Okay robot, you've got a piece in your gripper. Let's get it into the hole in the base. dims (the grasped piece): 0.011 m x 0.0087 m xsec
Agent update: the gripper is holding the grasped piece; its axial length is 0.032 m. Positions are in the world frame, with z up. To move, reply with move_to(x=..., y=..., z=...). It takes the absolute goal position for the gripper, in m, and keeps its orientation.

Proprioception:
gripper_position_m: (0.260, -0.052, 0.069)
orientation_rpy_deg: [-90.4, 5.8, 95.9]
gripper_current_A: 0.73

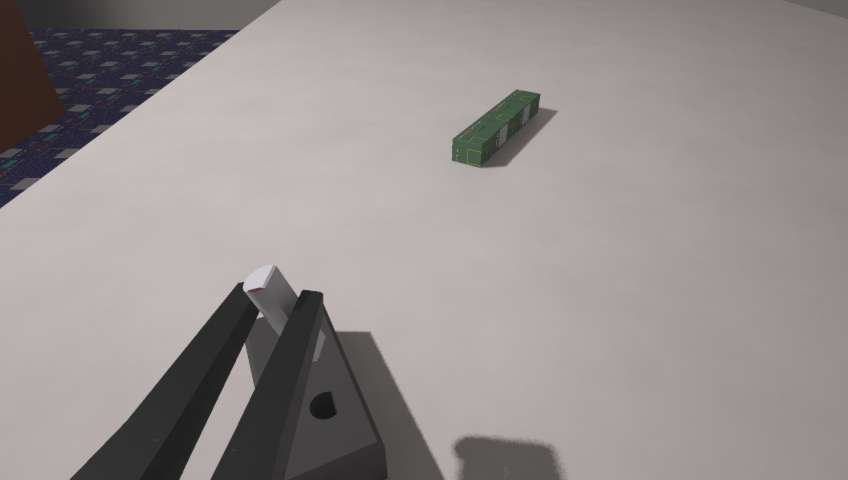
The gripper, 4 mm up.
move_to(x=0.260, y=-0.052, z=0.073)
